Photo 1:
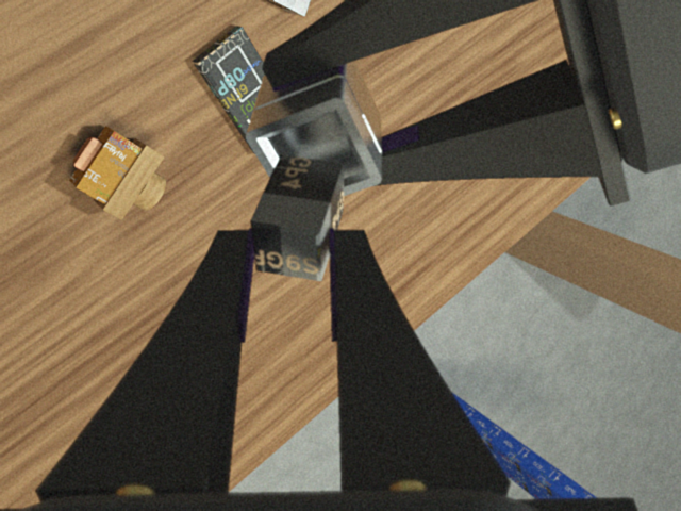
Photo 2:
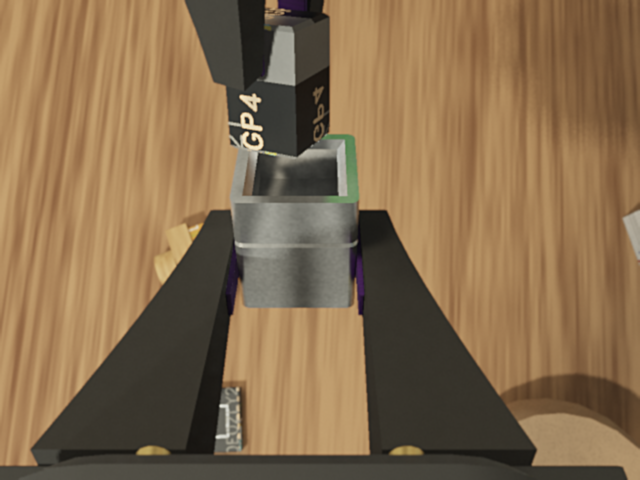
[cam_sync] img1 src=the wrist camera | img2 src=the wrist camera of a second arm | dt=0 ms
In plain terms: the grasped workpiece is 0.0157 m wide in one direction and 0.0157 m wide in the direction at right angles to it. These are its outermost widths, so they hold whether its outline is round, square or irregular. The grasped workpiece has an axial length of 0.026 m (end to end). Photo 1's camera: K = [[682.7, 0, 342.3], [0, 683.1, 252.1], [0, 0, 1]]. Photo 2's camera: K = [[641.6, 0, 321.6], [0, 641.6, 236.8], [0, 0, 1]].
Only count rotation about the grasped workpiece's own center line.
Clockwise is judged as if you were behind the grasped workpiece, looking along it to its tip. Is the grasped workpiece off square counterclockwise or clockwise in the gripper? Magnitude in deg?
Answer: 1° counterclockwise
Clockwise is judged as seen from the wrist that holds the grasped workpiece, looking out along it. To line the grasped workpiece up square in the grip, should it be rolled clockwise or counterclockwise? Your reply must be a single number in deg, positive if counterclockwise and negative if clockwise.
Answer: -1
